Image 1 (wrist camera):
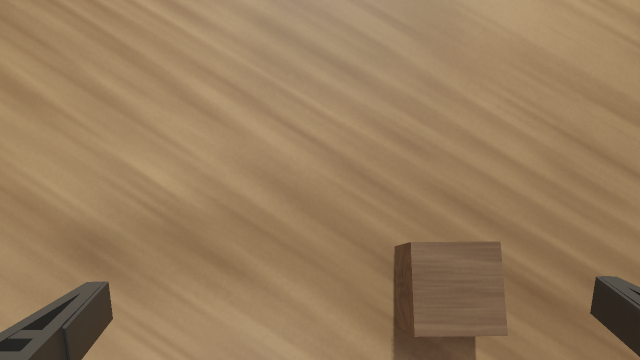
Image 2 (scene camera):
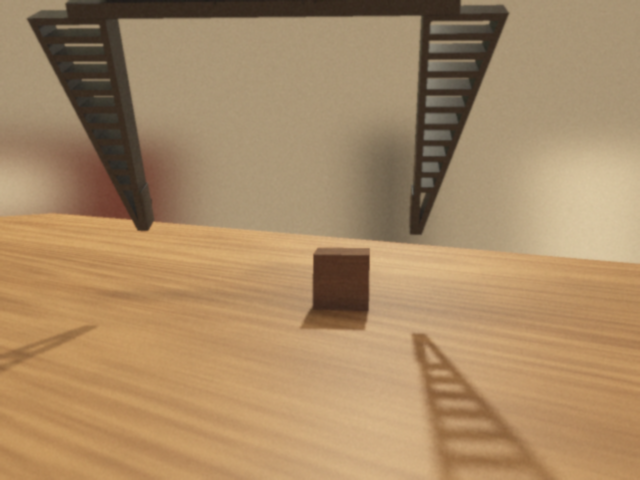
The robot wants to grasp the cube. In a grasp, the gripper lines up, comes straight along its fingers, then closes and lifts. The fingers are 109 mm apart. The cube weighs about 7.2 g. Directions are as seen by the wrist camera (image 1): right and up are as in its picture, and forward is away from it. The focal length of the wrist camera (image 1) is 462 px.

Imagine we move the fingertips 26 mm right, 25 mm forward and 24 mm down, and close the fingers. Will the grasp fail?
Yes
